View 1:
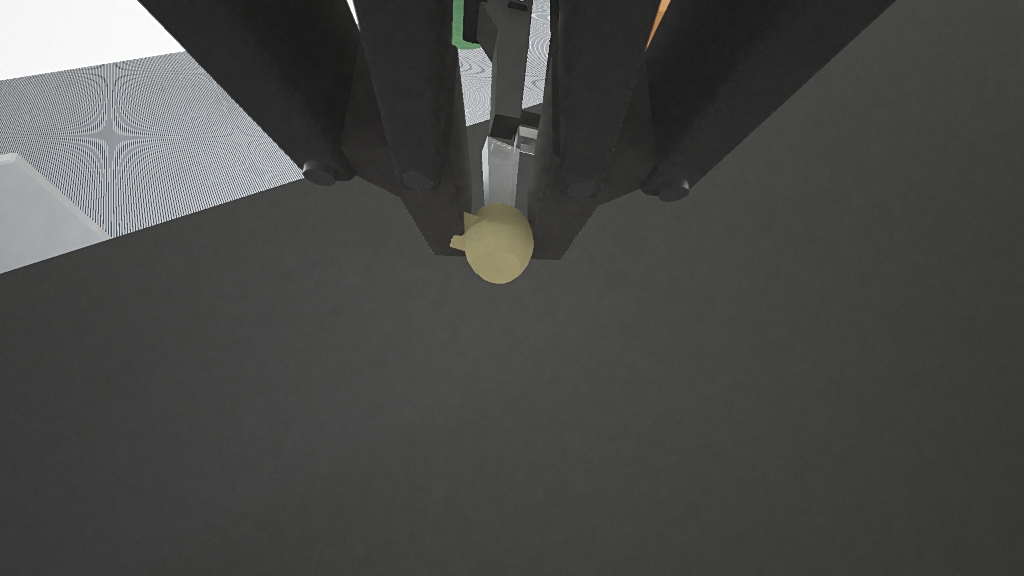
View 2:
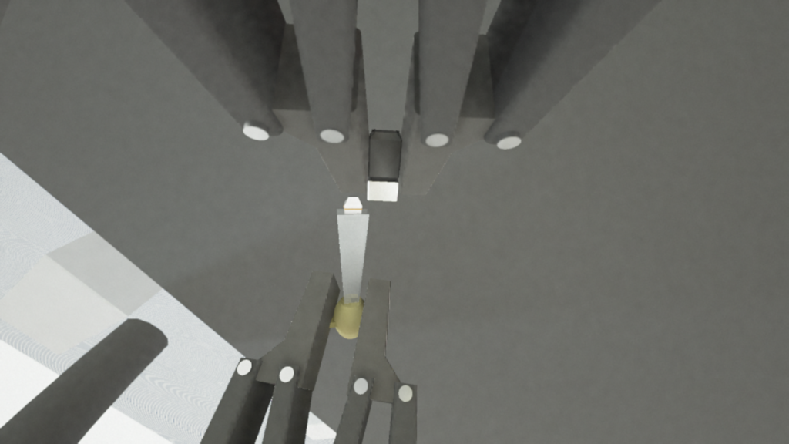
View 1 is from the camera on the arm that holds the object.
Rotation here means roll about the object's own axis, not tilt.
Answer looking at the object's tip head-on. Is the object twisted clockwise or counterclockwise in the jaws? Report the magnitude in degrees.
Counterclockwise, 19°
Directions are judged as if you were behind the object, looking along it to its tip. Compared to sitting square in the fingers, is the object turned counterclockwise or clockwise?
Clockwise
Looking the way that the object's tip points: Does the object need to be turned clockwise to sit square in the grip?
No
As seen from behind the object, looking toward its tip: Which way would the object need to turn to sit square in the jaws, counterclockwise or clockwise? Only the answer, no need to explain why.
Counterclockwise
